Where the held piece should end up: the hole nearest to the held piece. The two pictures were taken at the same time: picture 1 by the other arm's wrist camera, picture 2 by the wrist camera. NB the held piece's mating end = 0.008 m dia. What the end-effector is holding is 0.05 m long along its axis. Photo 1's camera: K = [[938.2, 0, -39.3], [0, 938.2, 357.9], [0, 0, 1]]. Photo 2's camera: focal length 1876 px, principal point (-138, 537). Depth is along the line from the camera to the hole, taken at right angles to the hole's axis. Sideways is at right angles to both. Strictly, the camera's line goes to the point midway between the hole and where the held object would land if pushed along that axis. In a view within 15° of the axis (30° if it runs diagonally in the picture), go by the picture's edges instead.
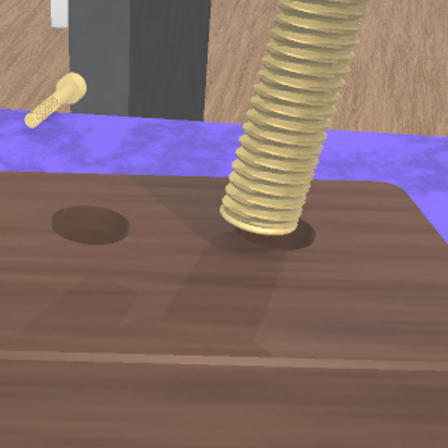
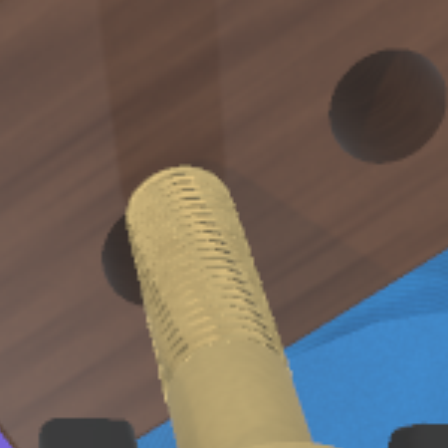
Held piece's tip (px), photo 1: (257, 219)
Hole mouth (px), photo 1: (274, 229)
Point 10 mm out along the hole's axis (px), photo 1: (297, 140)
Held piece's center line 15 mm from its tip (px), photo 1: (302, 71)
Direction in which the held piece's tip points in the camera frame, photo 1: [-0.11, 0.84, 0.54]
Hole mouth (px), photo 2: (158, 254)
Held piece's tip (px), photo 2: (179, 213)
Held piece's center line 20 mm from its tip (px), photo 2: (218, 354)
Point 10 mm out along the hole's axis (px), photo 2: (180, 307)
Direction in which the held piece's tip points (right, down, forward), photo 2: [0.01, -0.59, 0.80]
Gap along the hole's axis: 2.7 mm
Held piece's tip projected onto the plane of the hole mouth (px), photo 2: (173, 200)
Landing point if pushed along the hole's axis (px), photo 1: (251, 243)
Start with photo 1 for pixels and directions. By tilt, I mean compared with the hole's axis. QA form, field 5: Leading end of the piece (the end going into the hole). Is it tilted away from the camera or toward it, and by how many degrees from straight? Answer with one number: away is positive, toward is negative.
-6°
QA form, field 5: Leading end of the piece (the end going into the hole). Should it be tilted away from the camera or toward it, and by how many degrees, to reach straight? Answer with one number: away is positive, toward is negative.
6°
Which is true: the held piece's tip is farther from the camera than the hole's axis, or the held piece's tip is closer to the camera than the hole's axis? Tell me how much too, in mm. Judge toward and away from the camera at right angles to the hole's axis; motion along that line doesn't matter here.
4.0 mm closer
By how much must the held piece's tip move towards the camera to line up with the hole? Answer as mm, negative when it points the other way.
-4.0
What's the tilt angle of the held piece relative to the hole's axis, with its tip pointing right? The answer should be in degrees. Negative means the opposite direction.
-3
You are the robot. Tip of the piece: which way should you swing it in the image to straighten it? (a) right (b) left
a
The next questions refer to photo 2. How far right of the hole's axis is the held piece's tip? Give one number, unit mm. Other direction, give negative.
2.6
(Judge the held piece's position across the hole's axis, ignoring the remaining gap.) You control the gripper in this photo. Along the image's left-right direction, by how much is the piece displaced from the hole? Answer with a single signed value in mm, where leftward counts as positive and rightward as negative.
-2.6 mm
